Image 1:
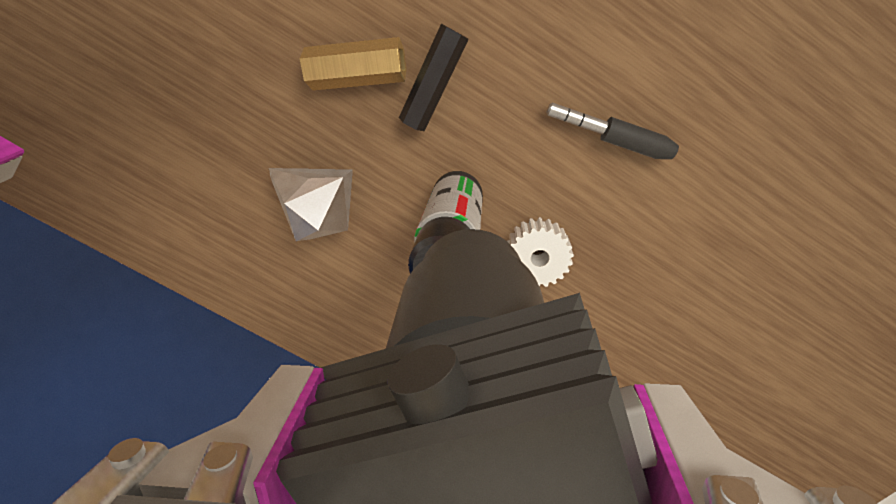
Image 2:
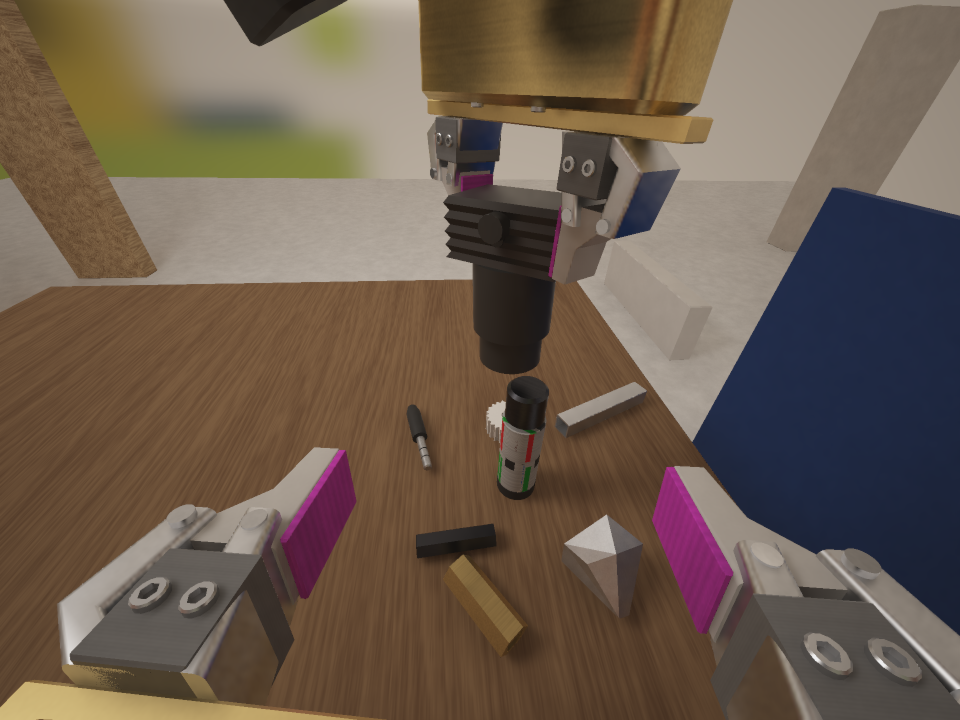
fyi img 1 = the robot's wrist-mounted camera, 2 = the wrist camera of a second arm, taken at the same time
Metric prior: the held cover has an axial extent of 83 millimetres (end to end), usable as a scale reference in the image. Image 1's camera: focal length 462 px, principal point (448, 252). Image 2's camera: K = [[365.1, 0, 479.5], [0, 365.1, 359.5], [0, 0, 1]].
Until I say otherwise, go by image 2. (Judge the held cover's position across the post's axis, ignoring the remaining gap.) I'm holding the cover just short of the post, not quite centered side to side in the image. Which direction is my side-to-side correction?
Rightward.

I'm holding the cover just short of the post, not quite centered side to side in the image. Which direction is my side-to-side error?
Leftward.

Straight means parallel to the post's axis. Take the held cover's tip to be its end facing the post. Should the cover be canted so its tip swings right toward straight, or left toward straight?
Left

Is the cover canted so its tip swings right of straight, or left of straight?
Right

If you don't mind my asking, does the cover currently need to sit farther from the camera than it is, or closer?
closer
